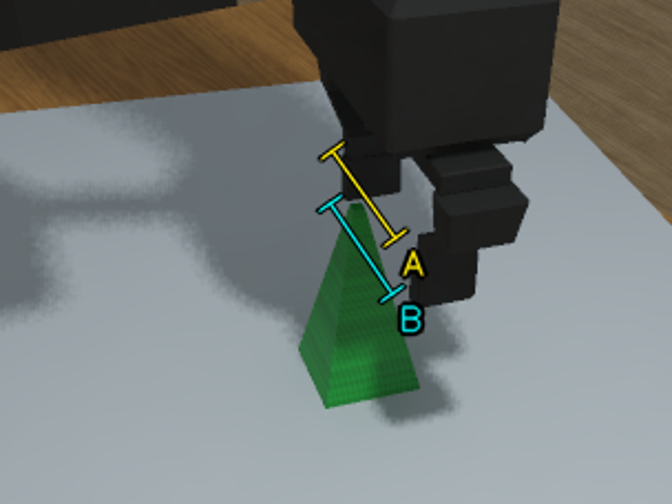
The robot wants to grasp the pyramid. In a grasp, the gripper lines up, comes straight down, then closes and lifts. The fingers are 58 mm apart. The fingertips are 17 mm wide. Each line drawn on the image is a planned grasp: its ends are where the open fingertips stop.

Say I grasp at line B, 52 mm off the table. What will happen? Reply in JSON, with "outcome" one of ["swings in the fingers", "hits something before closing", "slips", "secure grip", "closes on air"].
{"outcome": "secure grip"}
